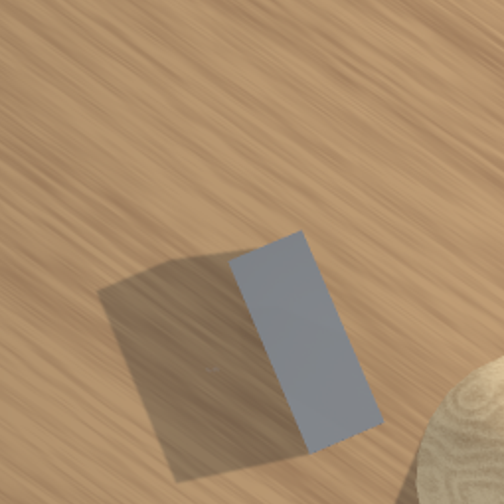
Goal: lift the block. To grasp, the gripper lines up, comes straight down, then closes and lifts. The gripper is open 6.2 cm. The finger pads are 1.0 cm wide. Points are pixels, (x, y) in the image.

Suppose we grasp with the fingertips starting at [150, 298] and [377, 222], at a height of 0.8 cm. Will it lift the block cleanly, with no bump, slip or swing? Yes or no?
Yes
